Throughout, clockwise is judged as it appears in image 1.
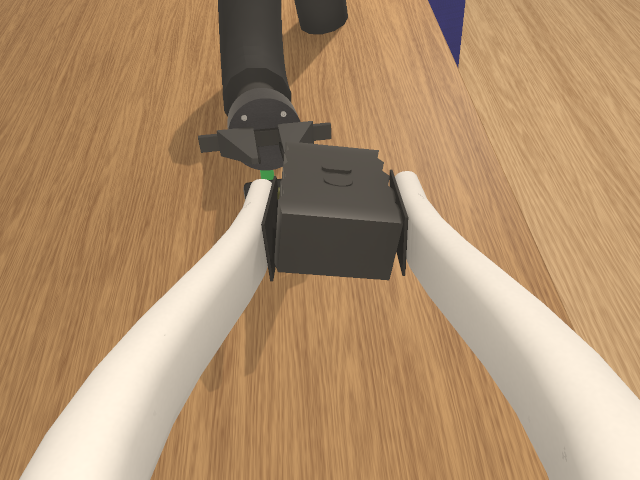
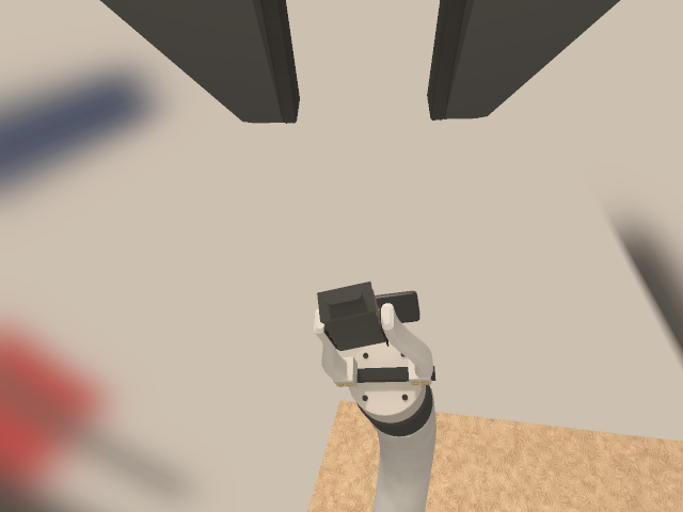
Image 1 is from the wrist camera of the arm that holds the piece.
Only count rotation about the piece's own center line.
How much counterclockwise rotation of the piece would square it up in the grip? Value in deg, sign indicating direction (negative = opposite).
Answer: 10

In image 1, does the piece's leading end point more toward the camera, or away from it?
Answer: away
